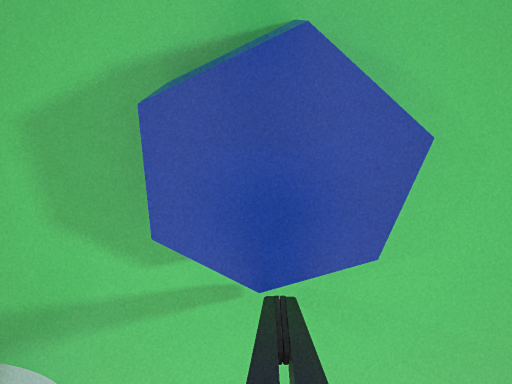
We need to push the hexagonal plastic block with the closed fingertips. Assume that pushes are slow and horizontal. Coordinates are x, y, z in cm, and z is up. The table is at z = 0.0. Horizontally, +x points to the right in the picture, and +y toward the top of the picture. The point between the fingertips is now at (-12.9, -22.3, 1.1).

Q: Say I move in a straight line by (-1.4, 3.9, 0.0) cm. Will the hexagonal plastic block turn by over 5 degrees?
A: Yes

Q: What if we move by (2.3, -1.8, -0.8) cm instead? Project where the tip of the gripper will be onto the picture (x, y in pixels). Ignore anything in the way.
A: (321, 312)
